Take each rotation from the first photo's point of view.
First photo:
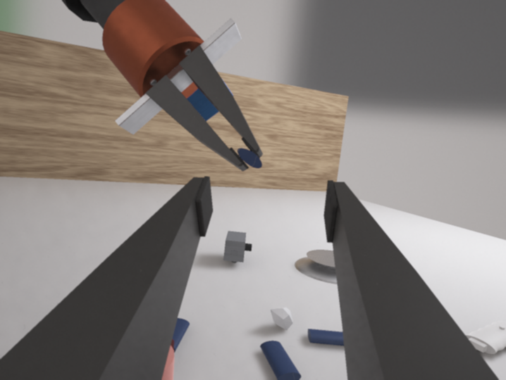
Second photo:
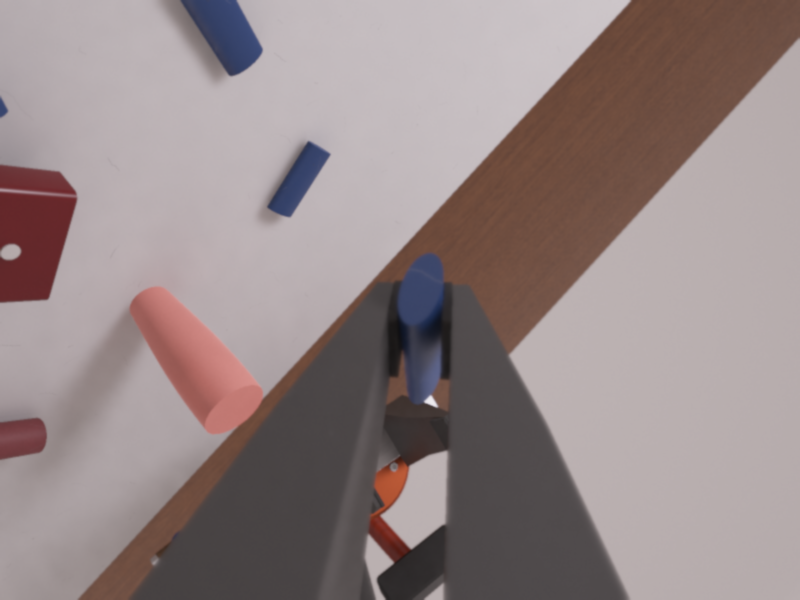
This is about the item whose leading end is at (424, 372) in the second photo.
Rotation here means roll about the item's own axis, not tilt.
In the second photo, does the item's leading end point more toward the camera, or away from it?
Away

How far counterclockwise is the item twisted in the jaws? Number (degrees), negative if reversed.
12

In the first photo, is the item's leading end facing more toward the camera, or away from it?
Toward
